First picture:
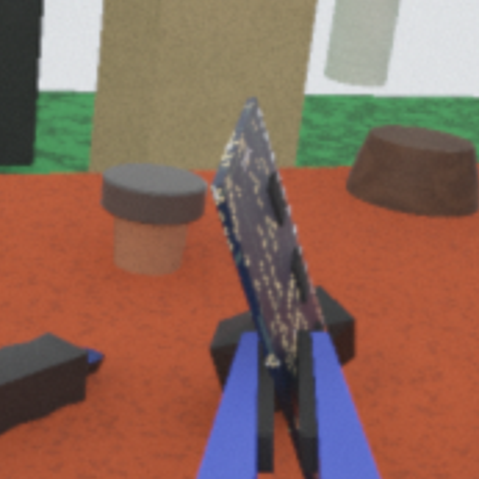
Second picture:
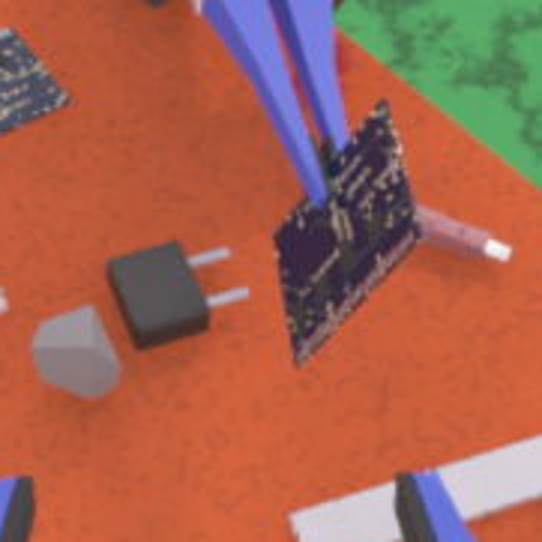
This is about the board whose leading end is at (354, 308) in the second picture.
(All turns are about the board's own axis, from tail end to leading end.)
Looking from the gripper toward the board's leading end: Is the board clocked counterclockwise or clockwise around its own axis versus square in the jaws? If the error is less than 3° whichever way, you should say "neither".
Counterclockwise
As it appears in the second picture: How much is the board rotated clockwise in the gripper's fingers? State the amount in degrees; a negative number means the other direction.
15
